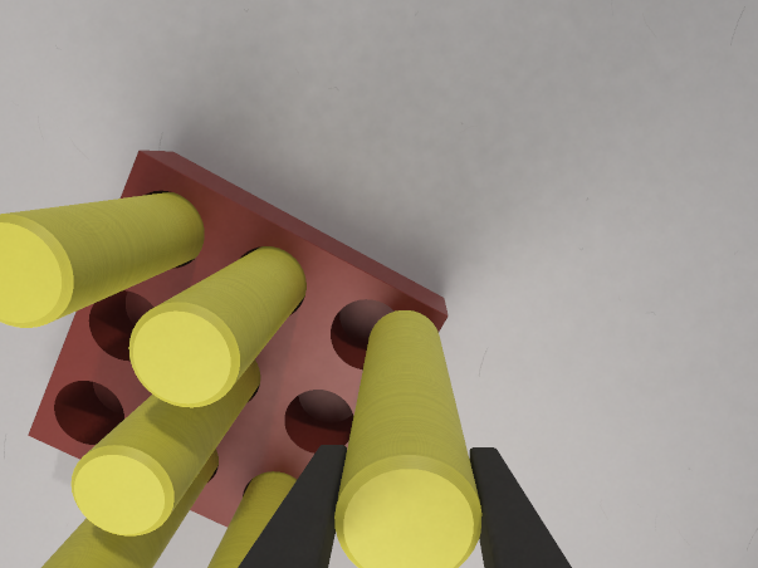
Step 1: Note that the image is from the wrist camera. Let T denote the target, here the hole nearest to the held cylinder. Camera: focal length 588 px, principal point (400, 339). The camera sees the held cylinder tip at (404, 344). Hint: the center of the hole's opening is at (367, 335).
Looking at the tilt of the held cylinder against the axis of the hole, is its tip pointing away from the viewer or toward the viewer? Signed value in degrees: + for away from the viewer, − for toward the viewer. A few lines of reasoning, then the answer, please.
Tip at (404, 344)
50 mm back along its center line: (405, 384)
If it were straight, that would be at (402, 387)
The difference has a component of 3.6 px toward the viewer
At about 2.75 px/mm, that's 3.6 / 2.75 = 1.3 mm
Its rear end leans asin(1.3 / 50) = 1° that way, so its tip points away from the viewer
So: +1

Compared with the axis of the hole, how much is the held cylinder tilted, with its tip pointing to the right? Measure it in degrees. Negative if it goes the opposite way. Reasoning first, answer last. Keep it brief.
Tip at (404, 344)
50 mm back along its center line: (405, 384)
If it were straight, that would be at (402, 387)
The difference has a component of 2.3 px to the right
At about 2.94 px/mm, that's 2.3 / 2.94 = 0.8 mm
Its rear end leans asin(0.8 / 50) = 1° that way, so its tip points to the left
So: -1
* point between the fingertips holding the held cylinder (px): (408, 461)
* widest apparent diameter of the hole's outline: 74 px
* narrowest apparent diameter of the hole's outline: 70 px
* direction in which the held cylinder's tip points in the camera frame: [0.00, -0.27, 0.96]
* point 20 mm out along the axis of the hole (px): (363, 349)
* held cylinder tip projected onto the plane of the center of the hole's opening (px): (404, 336)
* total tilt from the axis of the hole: 2°
